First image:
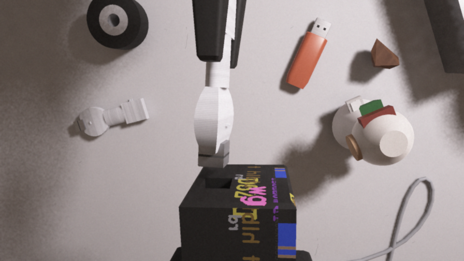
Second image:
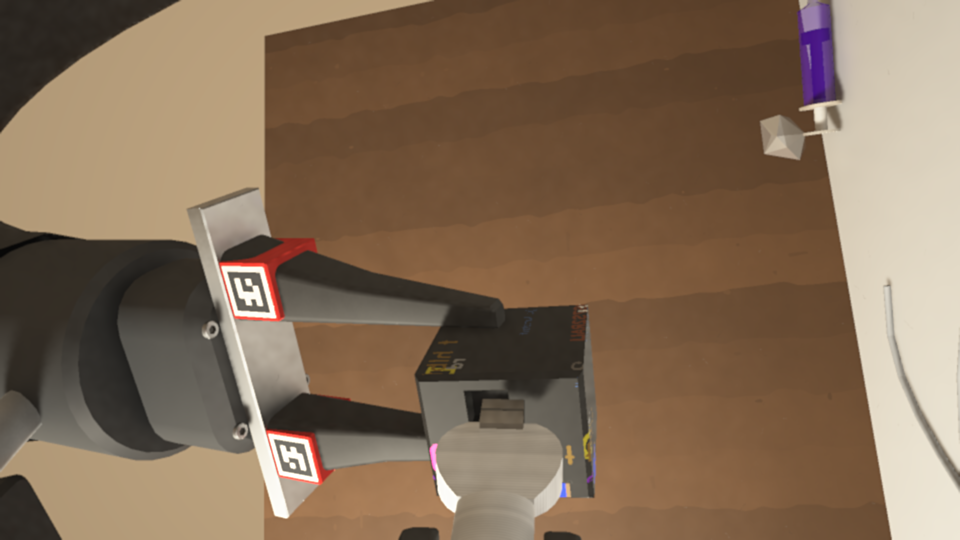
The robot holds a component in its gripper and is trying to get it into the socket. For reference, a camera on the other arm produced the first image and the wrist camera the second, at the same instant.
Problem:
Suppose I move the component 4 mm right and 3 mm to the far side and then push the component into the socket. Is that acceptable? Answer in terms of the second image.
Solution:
Not yet. That move goes the wrong way. Swing the component's back end 6 deg left and 2 deg to the near side, pivoting on its tip. Roll it 6 deg counterclockwise, as seen from its back end. Move the component 4 mm left and 3 mm to the far side. Then guide it straight in.
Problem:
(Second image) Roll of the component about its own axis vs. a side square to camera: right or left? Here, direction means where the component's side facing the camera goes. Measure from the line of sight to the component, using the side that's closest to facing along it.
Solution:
left
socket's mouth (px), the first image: [216, 182]
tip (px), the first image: [213, 164]
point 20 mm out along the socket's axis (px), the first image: [214, 123]
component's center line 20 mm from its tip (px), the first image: [216, 106]
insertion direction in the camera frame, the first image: [0.03, 0.98, 0.20]
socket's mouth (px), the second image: [488, 409]
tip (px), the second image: [504, 415]
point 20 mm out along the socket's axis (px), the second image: [471, 466]
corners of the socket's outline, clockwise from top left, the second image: [464, 391], [507, 390], [512, 428], [470, 428]
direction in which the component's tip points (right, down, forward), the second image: [0.09, -0.41, 0.91]
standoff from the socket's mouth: 5 mm
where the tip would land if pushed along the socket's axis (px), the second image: [507, 403]
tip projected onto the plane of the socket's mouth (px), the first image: [214, 178]
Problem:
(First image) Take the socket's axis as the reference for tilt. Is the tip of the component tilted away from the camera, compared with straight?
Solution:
No
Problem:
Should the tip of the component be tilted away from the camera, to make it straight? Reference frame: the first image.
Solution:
Yes
